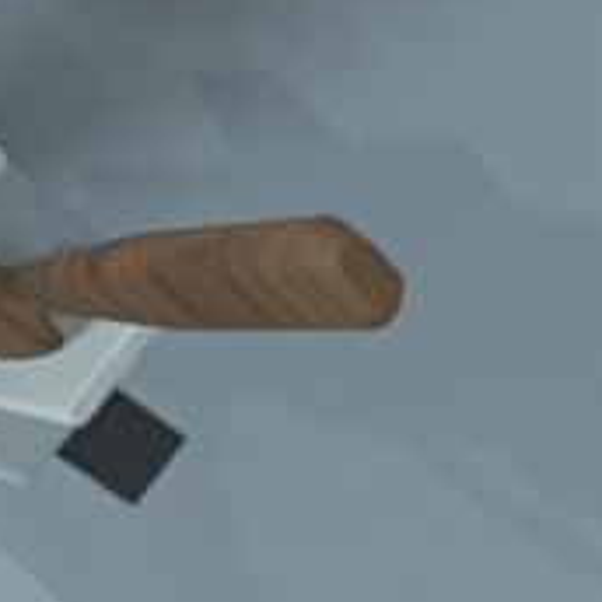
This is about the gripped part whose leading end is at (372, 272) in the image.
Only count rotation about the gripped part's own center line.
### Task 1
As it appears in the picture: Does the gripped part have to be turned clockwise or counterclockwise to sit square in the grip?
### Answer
counterclockwise
